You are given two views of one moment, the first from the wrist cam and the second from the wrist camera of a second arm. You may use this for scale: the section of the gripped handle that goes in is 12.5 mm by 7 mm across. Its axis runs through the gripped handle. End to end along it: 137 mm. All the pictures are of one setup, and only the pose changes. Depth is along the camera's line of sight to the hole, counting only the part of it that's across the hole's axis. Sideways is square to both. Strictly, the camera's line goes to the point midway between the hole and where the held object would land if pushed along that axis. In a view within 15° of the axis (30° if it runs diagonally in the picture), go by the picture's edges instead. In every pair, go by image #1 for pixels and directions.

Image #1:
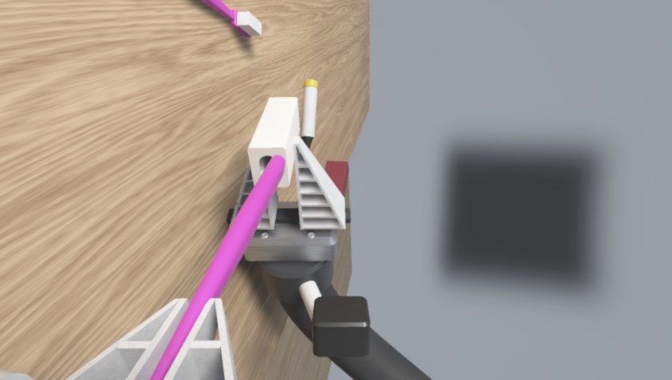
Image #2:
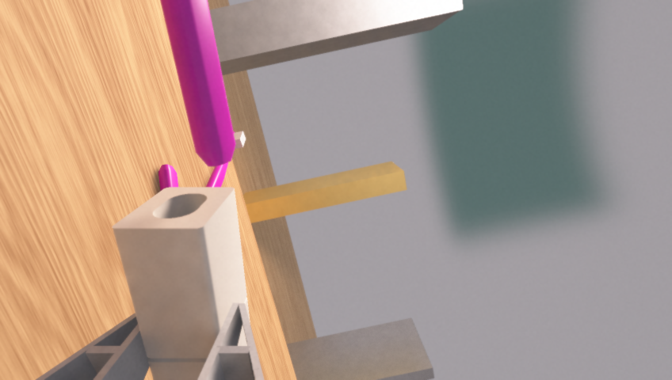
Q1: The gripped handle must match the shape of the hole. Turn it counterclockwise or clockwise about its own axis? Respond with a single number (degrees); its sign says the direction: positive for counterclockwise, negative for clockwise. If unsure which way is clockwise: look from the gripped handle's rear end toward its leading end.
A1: 12
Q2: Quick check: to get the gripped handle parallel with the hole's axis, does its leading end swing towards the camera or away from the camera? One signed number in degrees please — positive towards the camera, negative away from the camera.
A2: 2
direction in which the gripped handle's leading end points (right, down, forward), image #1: [0.11, -0.53, 0.84]

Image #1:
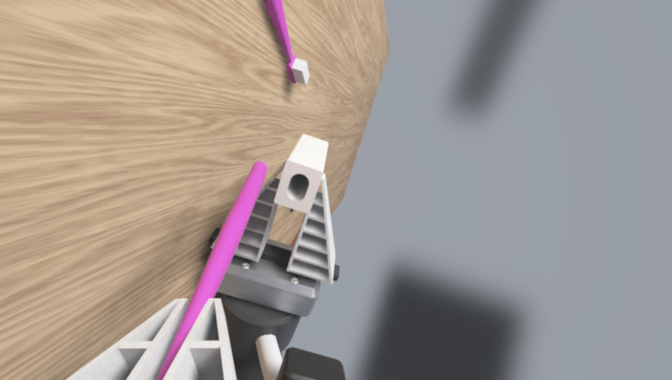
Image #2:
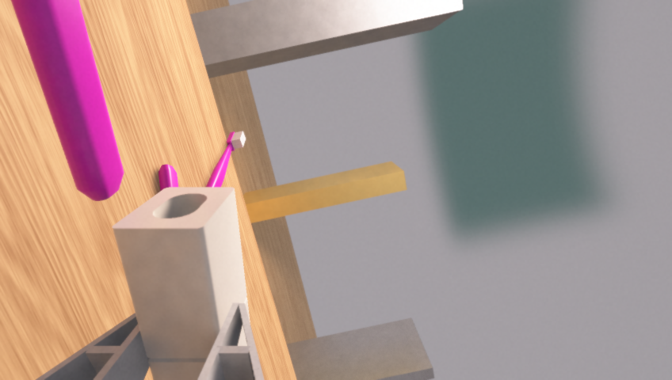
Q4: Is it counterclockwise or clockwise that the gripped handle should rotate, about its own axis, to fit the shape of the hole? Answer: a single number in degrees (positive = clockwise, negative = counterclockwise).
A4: 0
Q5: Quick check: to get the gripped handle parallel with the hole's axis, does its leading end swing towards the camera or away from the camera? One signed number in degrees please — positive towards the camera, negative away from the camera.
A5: -7
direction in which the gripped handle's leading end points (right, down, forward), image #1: [0.00, -0.49, 0.87]

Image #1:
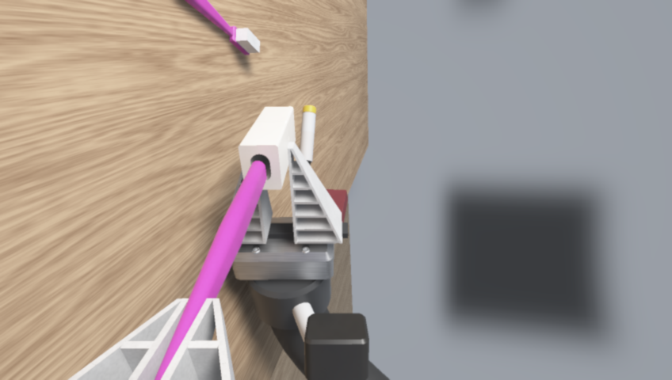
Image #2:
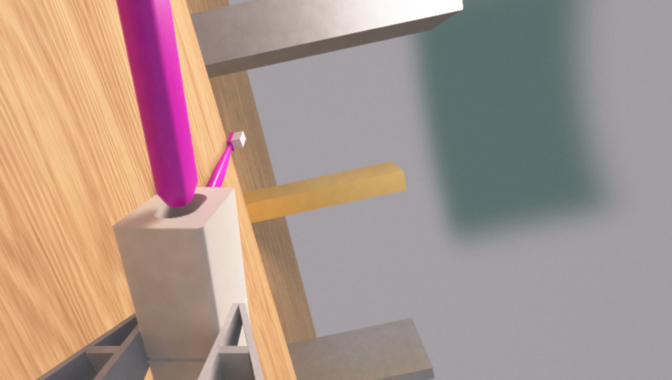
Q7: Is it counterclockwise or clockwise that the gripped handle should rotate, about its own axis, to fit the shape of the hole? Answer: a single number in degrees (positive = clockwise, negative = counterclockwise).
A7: 0
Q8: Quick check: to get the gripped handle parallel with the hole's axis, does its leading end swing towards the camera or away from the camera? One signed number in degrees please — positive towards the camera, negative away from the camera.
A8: 0
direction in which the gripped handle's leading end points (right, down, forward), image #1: [0.00, -0.49, 0.87]

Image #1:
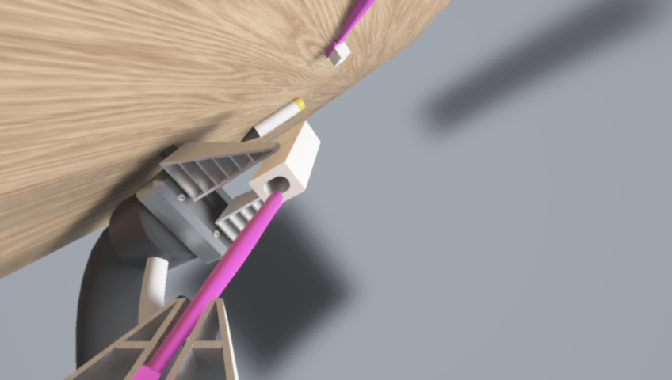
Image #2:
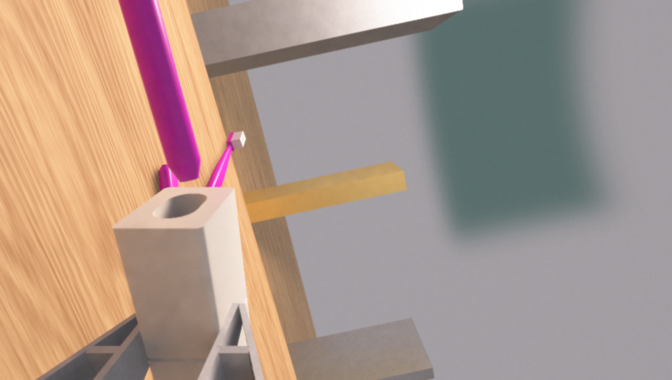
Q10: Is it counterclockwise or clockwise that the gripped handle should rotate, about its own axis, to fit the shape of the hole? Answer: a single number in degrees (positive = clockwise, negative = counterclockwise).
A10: 27
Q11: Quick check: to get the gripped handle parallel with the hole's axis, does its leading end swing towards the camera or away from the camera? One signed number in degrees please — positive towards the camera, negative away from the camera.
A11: 11
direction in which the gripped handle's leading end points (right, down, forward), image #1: [0.07, -0.31, 0.95]
